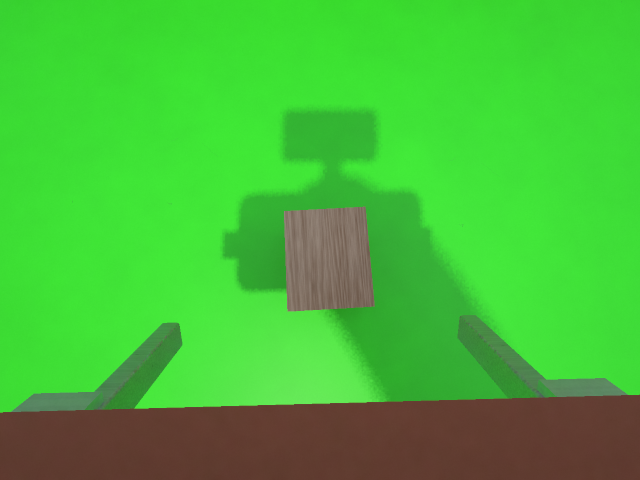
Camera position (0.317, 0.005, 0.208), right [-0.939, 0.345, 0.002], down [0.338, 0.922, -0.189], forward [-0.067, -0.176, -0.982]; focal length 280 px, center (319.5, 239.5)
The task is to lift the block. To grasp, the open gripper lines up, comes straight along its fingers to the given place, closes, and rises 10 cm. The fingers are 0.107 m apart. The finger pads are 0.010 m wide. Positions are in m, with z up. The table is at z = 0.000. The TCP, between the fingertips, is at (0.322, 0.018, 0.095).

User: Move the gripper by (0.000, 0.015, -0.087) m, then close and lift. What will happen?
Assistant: The fingers miss it, and close on air.
